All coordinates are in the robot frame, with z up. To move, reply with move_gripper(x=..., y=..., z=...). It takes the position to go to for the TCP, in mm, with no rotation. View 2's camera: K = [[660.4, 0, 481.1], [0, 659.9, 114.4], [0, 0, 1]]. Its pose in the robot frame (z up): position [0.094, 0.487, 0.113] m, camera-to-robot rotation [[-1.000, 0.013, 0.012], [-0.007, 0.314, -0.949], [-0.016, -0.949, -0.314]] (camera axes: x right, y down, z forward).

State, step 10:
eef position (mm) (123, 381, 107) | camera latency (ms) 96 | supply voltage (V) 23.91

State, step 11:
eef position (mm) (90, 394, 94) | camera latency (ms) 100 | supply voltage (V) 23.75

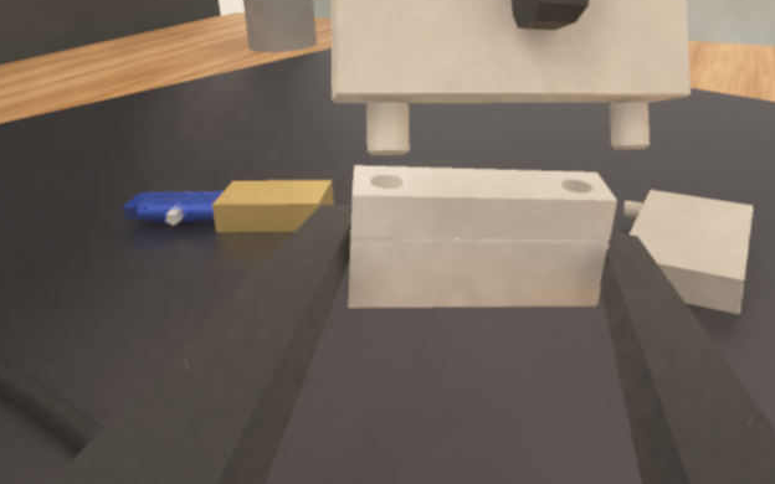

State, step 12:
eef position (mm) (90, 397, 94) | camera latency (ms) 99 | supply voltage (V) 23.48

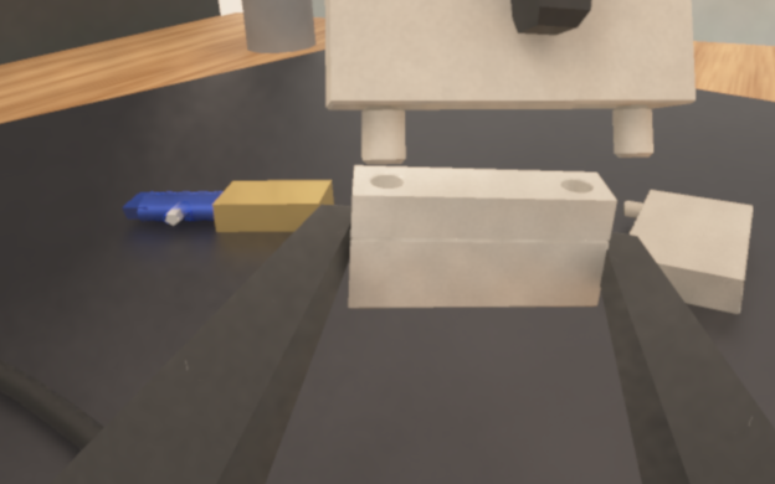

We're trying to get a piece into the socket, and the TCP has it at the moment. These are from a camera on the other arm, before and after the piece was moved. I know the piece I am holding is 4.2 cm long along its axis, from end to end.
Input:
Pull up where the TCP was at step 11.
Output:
(90, 394, 94)

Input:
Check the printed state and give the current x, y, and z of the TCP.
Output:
(90, 397, 94)
